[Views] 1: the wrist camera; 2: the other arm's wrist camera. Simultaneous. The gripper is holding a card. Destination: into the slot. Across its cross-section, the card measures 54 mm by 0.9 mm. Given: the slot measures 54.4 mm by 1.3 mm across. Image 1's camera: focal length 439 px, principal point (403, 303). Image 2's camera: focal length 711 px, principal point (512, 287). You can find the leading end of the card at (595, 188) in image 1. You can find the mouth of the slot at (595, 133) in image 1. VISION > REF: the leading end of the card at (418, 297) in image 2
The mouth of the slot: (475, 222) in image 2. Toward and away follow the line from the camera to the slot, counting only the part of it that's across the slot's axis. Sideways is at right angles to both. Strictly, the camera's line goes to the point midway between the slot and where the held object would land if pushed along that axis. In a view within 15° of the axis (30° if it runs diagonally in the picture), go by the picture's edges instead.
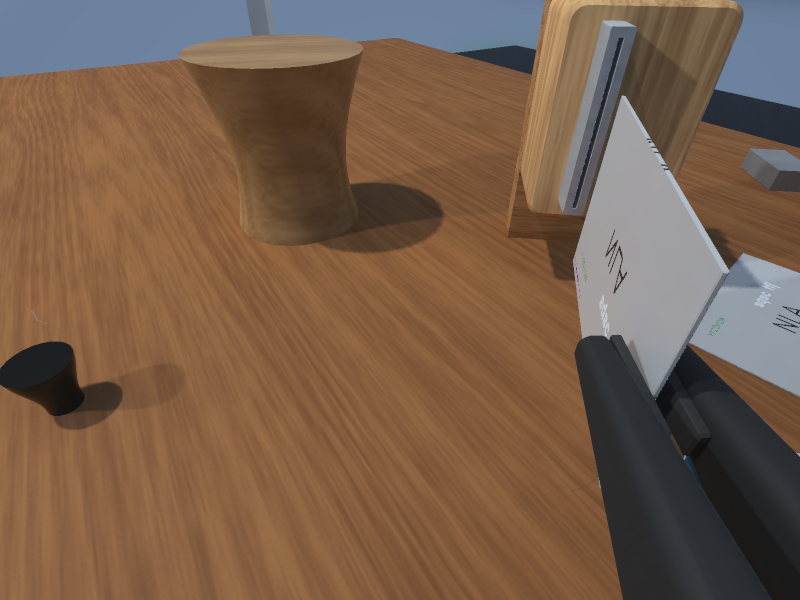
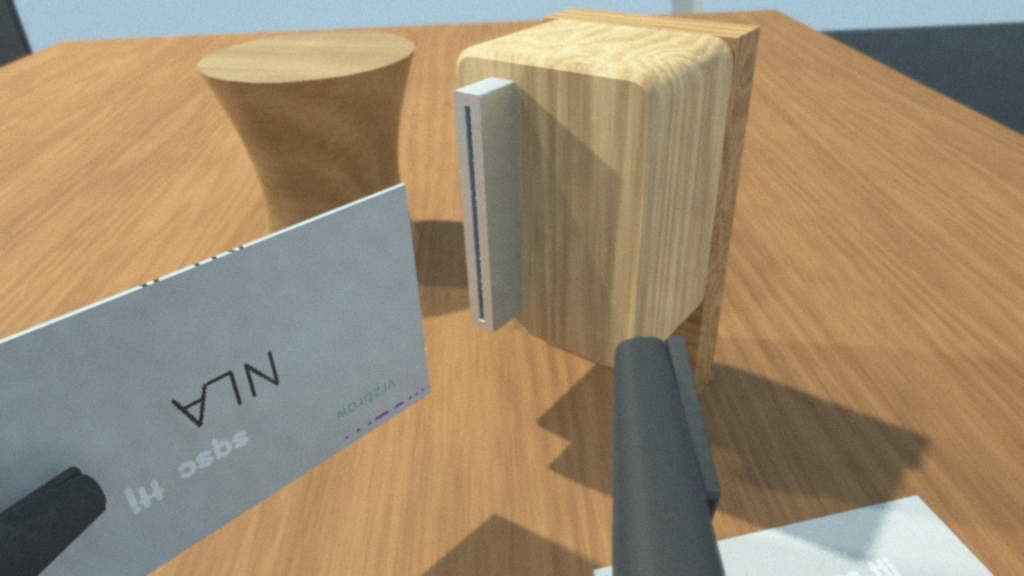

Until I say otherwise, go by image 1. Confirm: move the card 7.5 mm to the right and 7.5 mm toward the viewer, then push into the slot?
No. Tilt the card's tail end 4.6 degrees to the right and 4.1 degrees away from the viewer, pivoting on its leading end. Then make that move, and guide it straight in.
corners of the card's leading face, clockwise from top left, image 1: (620, 100), (623, 101), (576, 257), (573, 257)
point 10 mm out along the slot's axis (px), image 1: (601, 143)
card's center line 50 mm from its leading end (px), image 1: (618, 280)
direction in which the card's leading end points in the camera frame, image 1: [0.23, -0.62, 0.75]
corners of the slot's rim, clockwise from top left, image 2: (465, 110), (469, 111), (483, 317), (479, 316)
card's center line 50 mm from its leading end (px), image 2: (203, 409)
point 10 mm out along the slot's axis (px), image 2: (446, 239)
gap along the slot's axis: 19.5 mm
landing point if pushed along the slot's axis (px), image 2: (474, 261)
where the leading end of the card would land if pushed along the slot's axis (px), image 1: (583, 164)
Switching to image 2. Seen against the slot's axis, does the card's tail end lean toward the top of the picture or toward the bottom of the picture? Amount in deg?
up, 3.9 degrees
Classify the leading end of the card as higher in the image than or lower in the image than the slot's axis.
lower
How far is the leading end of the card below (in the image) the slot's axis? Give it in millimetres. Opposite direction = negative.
7.8
